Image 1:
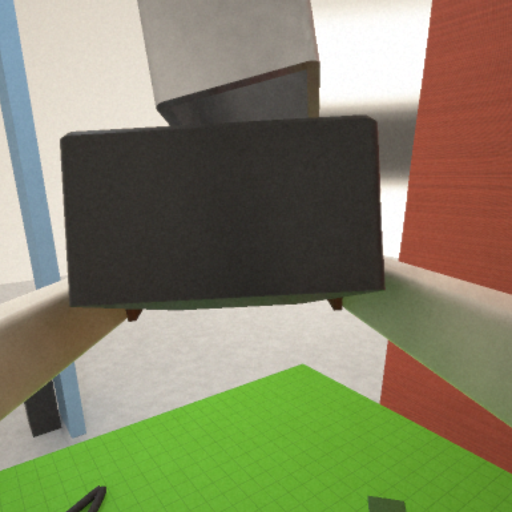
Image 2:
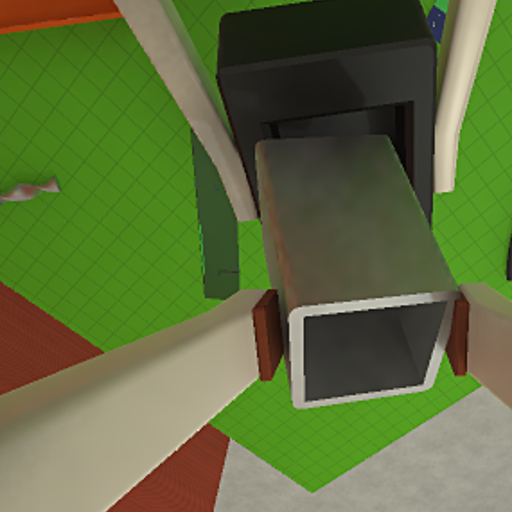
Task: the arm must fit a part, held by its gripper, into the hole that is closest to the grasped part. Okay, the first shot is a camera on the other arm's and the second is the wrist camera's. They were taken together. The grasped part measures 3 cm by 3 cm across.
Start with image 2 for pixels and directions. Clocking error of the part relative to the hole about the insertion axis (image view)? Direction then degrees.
CW 10 deg
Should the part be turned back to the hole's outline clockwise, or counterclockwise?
counterclockwise
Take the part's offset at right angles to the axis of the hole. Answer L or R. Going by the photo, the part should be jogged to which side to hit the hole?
R
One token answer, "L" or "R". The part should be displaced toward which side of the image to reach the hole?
R
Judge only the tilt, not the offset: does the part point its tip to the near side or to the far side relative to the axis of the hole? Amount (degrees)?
Far side, 1°
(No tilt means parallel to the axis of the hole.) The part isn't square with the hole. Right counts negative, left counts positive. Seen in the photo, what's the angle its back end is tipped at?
-7°
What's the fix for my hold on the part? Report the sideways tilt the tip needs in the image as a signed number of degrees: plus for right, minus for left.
7°
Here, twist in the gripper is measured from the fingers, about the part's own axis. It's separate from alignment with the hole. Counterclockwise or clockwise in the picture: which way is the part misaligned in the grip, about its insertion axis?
clockwise
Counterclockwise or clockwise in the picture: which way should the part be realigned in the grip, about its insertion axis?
counterclockwise
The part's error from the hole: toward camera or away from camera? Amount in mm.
Toward camera, 4.5 mm.
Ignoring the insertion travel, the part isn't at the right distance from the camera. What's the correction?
Move it farther from the camera.
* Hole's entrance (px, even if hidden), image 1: [223, 186]
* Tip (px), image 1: [247, 119]
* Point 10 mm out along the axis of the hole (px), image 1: [220, 140]
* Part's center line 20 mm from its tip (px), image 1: [231, 22]
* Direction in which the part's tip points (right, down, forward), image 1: [0.17, 0.99, 0.03]
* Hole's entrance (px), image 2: [345, 178]
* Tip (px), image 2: [323, 197]
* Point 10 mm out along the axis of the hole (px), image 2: [349, 203]
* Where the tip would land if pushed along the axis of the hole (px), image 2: [319, 165]
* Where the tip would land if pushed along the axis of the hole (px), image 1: [250, 177]
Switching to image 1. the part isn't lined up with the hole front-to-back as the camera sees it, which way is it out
forward, toward the camera
